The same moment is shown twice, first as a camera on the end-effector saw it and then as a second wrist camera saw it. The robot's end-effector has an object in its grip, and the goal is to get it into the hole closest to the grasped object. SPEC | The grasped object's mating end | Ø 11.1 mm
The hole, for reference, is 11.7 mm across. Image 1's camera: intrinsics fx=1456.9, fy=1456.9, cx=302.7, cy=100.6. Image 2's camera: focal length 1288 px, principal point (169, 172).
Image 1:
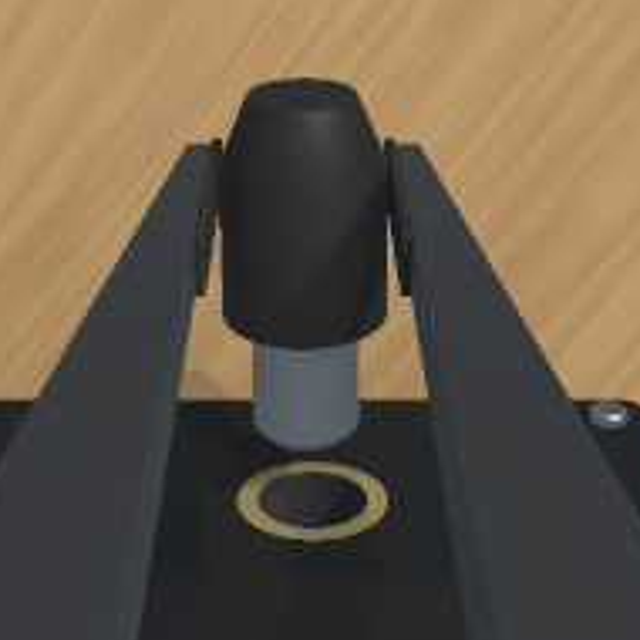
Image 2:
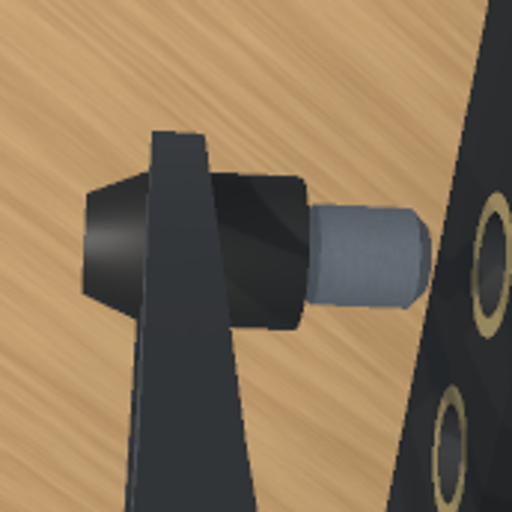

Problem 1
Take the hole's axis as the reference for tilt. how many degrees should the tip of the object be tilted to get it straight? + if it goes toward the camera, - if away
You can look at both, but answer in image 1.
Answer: +3.2°
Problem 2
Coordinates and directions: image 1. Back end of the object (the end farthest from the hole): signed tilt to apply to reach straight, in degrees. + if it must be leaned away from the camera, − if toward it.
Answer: 3.2°
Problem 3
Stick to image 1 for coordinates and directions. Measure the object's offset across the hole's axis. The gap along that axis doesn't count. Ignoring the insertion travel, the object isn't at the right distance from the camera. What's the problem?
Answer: It's too far from the camera.
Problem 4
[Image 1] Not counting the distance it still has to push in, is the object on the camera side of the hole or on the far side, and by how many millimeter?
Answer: On the far side, 1.0 mm.
